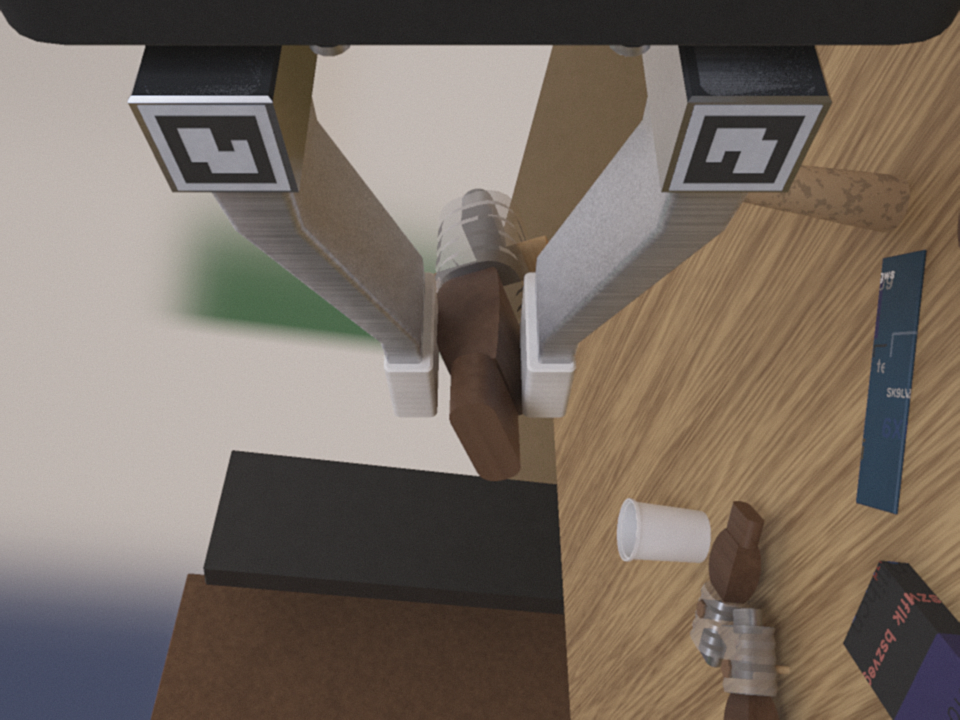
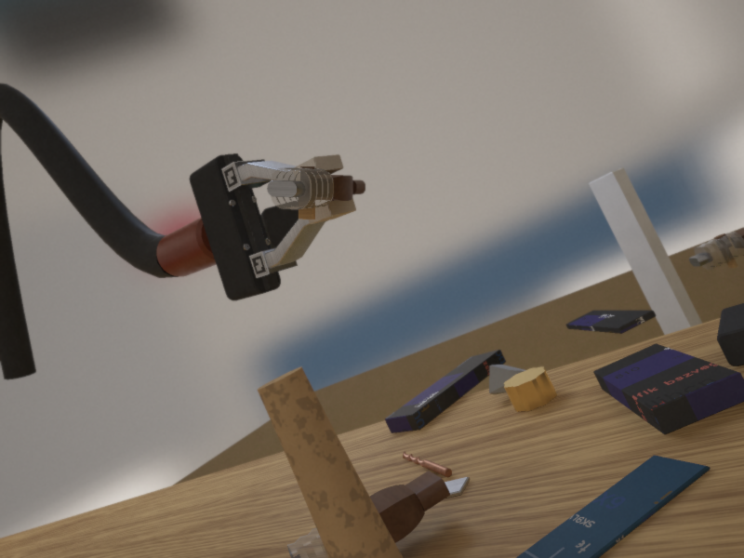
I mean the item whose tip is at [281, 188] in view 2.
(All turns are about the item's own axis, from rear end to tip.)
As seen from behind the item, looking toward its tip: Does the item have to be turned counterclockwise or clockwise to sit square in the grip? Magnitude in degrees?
Clockwise, 19°

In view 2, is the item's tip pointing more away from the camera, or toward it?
Toward

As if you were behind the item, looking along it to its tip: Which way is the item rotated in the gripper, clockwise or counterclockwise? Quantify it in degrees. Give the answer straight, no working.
Counterclockwise, 19°

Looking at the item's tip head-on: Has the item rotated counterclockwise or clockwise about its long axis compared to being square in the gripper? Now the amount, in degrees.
Clockwise, 19°

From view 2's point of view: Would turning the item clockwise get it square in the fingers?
No
